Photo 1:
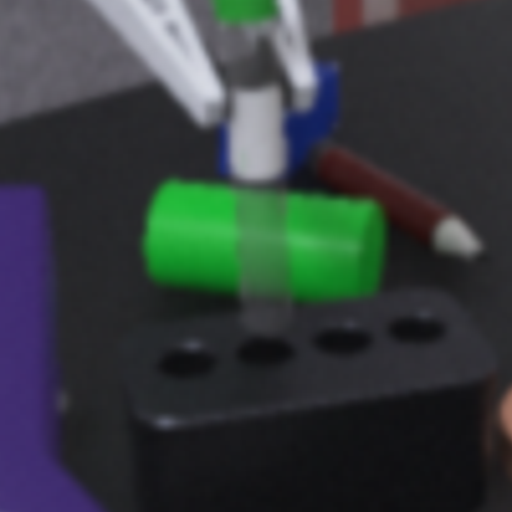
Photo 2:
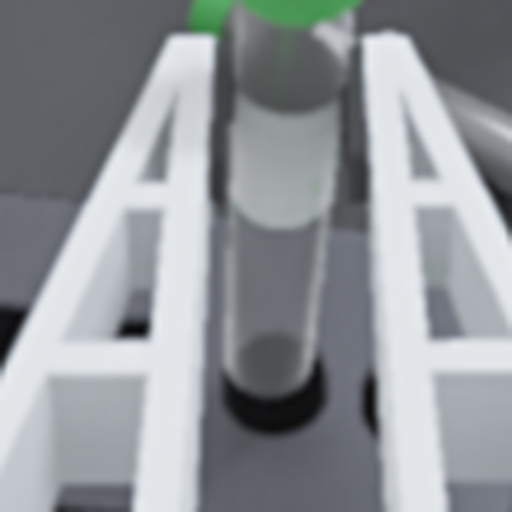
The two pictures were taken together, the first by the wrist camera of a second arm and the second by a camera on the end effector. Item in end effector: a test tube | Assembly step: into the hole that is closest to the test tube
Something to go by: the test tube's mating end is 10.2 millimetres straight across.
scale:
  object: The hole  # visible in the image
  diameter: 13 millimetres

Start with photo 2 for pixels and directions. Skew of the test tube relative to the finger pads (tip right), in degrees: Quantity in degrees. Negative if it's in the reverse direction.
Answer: -3
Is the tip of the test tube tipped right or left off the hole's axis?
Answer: left
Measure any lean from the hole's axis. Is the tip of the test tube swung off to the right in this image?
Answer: No.
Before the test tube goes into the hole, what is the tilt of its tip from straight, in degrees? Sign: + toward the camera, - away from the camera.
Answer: +4°
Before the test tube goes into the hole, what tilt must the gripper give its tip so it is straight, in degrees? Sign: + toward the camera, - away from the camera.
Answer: -4°
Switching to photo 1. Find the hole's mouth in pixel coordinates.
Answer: (265, 349)
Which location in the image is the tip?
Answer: (267, 322)
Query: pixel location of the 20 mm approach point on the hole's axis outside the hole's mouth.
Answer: (262, 267)
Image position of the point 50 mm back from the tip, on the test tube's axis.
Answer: (254, 108)
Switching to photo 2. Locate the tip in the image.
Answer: (267, 360)
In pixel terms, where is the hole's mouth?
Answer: (274, 383)
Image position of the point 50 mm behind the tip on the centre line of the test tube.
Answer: (287, 109)
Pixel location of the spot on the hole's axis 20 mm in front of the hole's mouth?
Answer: (273, 312)
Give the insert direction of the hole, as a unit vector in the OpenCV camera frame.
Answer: [0.00, 0.55, 0.84]
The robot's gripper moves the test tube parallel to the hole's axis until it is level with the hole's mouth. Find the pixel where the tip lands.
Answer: (268, 383)
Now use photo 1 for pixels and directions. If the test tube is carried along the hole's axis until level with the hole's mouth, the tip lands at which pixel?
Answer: (268, 349)
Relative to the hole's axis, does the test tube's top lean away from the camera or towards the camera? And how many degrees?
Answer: towards, 5°
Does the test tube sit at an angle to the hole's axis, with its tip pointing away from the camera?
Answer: yes
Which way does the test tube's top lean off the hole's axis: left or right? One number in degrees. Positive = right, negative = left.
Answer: -1
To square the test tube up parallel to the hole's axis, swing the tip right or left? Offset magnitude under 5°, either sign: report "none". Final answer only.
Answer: none
